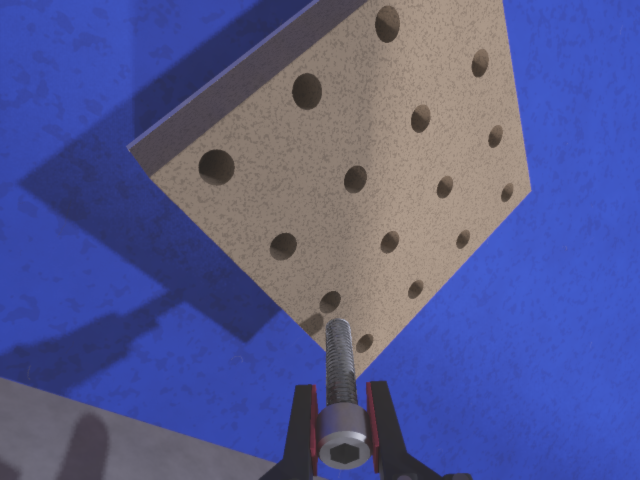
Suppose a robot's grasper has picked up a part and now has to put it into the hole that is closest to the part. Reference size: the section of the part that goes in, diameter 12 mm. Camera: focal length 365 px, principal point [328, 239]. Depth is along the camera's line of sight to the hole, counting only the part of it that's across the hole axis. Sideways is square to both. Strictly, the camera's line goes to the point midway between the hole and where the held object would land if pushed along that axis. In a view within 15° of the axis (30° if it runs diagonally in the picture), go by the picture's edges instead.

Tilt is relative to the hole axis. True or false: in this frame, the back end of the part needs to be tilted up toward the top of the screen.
True
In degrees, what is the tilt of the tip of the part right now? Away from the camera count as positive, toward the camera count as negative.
+19°
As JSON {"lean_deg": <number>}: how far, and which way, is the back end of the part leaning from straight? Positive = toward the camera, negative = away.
{"lean_deg": 19}
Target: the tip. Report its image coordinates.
[337, 327]
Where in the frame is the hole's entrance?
[330, 302]
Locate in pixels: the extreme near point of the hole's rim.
[323, 296]
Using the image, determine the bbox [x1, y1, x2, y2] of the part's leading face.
[325, 317, 350, 336]
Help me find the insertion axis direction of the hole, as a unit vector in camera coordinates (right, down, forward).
[-0.54, -0.36, 0.76]
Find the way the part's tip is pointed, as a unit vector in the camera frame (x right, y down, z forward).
[-0.01, -0.44, 0.90]
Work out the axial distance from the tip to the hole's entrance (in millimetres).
11.9
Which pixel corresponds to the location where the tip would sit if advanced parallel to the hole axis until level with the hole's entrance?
[324, 314]
